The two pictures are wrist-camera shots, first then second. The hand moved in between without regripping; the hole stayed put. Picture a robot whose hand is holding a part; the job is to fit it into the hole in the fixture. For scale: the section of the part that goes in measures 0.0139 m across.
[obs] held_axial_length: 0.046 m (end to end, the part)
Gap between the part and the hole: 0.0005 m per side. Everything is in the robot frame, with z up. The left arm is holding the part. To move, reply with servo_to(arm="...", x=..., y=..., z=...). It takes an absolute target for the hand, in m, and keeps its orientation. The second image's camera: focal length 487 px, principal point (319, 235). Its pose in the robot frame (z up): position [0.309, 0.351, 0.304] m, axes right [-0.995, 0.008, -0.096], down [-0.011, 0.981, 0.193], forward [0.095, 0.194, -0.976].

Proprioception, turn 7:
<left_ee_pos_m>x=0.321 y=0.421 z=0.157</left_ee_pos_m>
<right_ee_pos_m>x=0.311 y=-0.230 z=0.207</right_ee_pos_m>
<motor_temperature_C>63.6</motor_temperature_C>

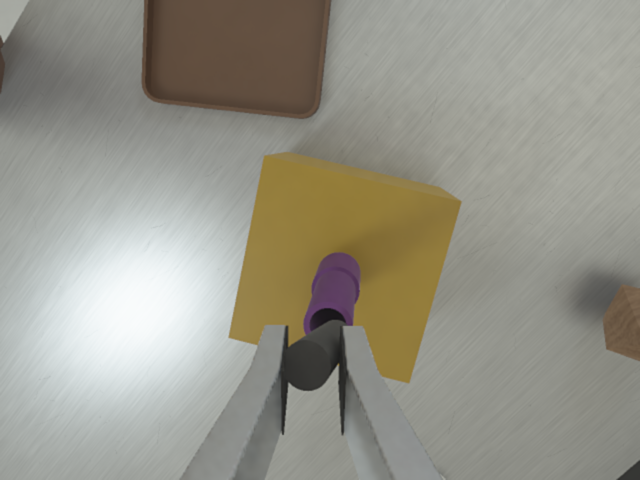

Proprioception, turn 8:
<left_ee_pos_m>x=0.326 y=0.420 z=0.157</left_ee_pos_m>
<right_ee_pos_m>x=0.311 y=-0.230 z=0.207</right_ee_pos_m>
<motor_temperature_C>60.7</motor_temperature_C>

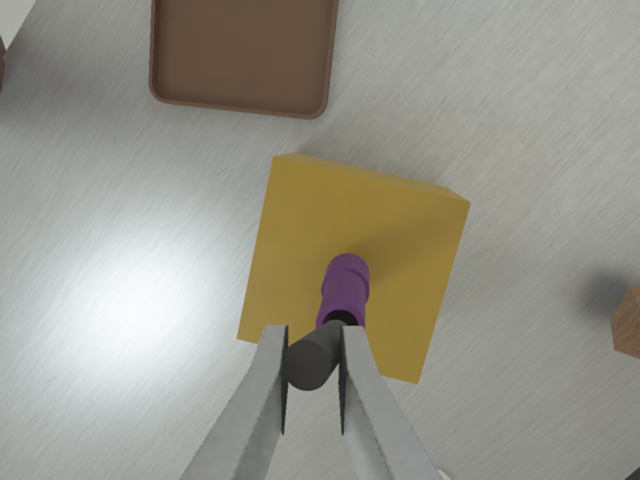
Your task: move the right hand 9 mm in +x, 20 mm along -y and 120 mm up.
servo_to(arm="right", x=0.320, y=-0.250, z=0.327)
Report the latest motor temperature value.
60.7 C
